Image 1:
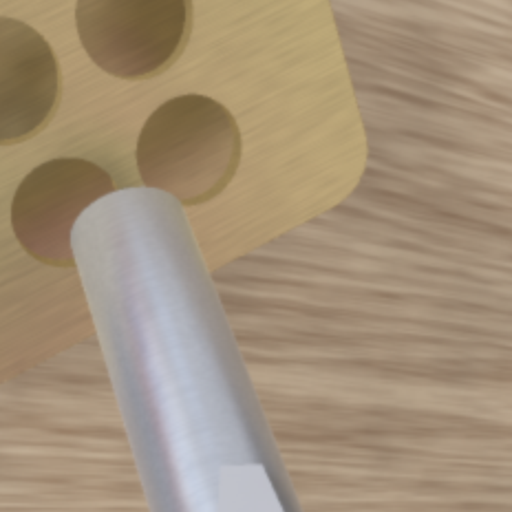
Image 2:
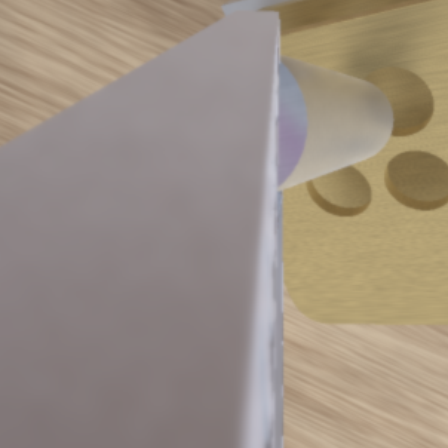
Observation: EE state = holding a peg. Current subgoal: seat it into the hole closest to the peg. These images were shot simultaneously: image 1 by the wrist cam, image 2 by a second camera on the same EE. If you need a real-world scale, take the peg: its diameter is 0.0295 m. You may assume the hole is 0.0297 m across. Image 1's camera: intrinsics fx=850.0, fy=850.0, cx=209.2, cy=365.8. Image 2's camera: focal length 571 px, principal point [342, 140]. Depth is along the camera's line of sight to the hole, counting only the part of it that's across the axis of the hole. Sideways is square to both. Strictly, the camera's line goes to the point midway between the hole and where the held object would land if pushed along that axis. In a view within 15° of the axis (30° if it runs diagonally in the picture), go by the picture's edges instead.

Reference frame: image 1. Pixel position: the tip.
[128, 230]

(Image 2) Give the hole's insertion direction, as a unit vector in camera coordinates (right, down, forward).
[0.29, -0.52, 0.81]

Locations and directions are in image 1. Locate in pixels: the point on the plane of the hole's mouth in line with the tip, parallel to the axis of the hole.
[111, 209]

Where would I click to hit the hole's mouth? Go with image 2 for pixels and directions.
[395, 102]

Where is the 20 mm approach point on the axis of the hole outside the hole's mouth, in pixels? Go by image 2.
[382, 129]

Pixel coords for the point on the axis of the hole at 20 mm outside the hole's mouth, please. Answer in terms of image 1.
[84, 238]

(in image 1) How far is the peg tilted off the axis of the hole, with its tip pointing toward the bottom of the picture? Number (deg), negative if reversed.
-29

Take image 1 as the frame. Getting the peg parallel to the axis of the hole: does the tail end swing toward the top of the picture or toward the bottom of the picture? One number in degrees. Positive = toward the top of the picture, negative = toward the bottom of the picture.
29

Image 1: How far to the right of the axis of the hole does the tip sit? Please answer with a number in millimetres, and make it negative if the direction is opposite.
11.6

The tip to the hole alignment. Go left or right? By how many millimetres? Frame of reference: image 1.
11.6 mm left

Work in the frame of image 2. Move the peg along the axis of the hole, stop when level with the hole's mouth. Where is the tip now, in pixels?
[365, 97]

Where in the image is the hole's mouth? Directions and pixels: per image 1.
[68, 214]

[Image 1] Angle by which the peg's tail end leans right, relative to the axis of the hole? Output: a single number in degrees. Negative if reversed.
0

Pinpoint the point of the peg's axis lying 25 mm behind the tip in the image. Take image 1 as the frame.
[155, 309]

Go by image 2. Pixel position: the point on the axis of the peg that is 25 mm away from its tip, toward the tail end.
[335, 120]

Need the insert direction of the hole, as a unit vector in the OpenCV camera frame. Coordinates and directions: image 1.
[-0.34, -0.44, 0.83]

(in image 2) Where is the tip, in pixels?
[352, 120]
